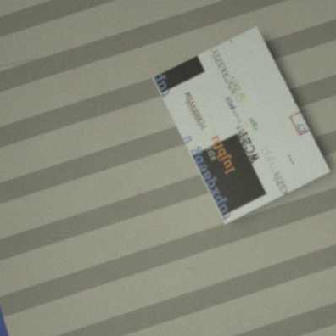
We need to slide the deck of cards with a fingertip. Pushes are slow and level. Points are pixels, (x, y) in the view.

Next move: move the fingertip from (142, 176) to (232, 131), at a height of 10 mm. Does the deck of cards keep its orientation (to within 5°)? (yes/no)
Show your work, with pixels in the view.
In the view, it goes mostly right.
The center of mass is at (242, 128).
The push's line passes through the center of mass.
Pushing right, through the center of mass, slides it with almost no turn.
Answer: yes
